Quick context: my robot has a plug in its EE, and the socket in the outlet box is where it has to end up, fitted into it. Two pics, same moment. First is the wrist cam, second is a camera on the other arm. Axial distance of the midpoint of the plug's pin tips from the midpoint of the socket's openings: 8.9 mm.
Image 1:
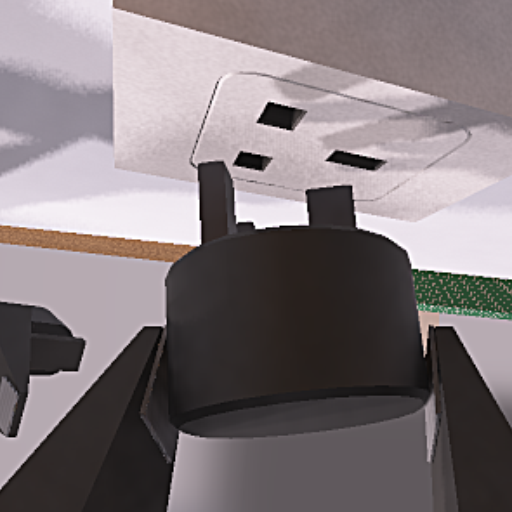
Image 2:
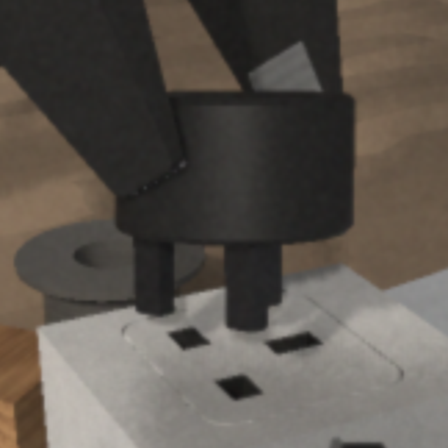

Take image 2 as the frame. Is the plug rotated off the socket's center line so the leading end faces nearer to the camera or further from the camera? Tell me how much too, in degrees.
14 degrees nearer
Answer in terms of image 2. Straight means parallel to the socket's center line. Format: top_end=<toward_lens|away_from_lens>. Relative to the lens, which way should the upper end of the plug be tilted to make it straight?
top_end=toward_lens
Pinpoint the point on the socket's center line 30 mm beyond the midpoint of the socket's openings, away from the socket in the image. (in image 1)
[304, 318]
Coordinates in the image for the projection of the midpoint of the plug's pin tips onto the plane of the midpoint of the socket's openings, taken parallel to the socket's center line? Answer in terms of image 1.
[290, 146]
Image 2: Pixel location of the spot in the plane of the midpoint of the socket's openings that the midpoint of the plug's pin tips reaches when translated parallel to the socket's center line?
[234, 356]
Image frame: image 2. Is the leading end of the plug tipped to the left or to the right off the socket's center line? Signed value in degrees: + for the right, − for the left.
0
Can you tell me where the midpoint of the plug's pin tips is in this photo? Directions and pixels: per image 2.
[234, 313]
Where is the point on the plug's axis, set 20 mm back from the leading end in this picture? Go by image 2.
[233, 203]
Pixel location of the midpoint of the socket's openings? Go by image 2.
[258, 351]
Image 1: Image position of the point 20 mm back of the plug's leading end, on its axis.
[296, 304]
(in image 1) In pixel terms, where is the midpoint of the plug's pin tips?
[286, 195]
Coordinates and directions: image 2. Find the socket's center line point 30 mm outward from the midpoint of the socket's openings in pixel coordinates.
[258, 199]
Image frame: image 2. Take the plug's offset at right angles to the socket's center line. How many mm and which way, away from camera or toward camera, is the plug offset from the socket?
2 mm toward the camera.
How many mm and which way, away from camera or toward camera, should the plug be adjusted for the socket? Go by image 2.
2 mm away from the camera.
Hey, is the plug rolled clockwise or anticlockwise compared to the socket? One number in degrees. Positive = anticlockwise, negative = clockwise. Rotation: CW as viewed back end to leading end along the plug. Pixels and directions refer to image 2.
+23
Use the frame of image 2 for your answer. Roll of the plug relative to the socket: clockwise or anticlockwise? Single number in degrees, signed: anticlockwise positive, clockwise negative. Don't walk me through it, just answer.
+23
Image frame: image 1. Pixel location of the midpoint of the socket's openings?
[317, 152]
